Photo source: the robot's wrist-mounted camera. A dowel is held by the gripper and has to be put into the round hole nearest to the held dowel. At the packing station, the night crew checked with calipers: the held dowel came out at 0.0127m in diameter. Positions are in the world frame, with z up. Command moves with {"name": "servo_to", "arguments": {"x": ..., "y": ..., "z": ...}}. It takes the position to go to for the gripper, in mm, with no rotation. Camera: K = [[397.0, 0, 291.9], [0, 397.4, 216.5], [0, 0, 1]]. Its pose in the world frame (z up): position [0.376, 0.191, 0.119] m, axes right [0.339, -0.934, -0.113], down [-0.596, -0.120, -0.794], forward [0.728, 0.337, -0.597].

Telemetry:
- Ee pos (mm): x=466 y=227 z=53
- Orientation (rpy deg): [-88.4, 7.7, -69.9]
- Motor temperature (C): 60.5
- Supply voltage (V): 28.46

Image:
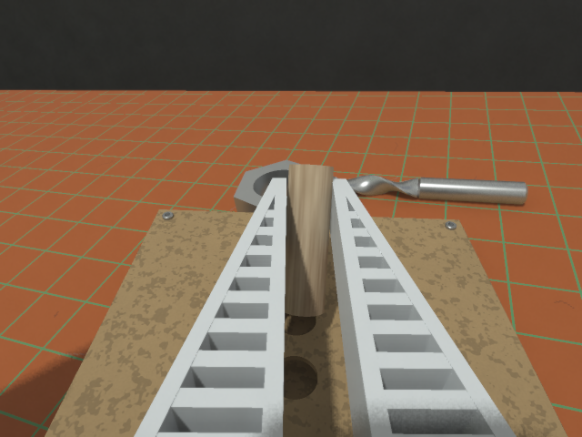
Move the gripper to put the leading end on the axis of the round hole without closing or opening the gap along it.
{"name": "servo_to", "arguments": {"x": 470, "y": 230, "z": 53}}
